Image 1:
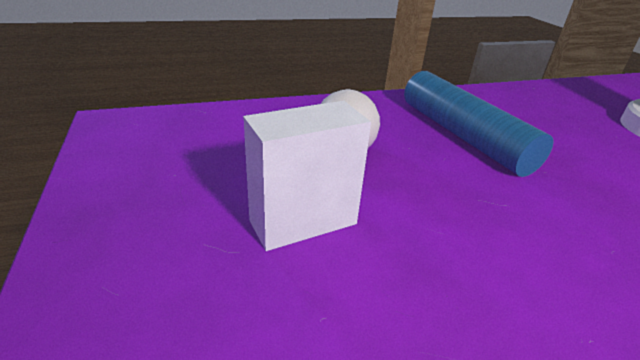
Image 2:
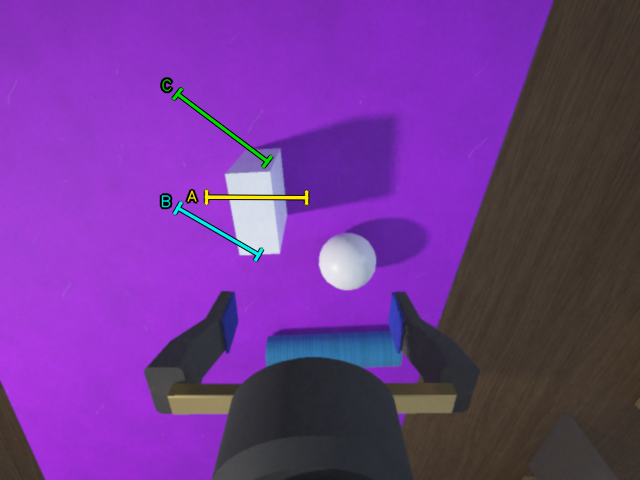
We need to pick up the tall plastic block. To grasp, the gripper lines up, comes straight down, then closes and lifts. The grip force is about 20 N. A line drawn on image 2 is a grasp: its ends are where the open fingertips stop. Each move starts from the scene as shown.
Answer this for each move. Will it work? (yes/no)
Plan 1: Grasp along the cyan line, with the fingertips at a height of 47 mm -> no
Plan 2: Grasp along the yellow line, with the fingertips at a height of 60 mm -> yes
